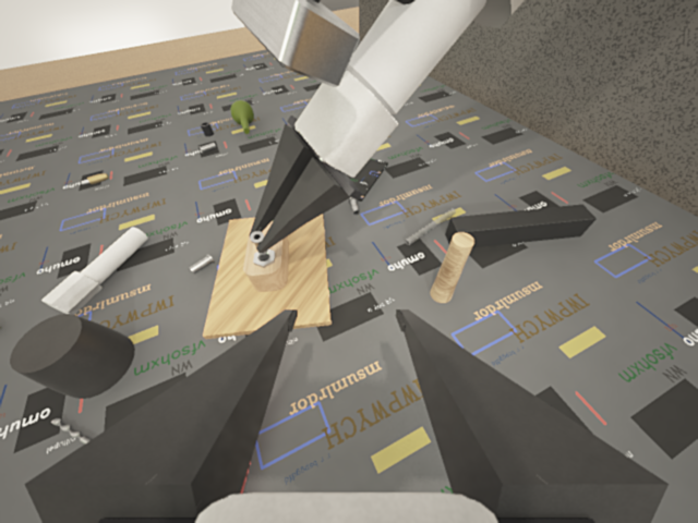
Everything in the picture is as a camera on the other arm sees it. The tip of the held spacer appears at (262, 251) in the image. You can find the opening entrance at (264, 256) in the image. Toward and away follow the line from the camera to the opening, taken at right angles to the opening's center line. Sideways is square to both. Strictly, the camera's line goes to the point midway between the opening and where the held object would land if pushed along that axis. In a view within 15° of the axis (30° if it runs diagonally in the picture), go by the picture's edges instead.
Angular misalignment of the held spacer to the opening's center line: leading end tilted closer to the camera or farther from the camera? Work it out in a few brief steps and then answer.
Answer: If it were straight, the held spacer would be seen about 45° from end-on
It's seen about 33° from end-on
Its tail end leans 45 - 33 = 12° closer to the camera, so its leading end points farther from the camera
=> Farther

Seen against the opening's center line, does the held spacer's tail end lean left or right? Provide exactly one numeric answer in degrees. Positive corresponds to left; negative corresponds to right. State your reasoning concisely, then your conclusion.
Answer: Leading end at (262, 251)
20 mm back along its center line: (257, 239)
If it were straight, that would be at (256, 236)
The difference has a component of 0.3 px right
At about 1.19 px/mm, that's 0.3 / 1.19 = 0.3 mm
Its tail end leans asin(0.3 / 20) = 1° that way, so its leading end points left
=> -1
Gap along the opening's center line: 6.0 mm
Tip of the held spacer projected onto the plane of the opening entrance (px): (264, 255)
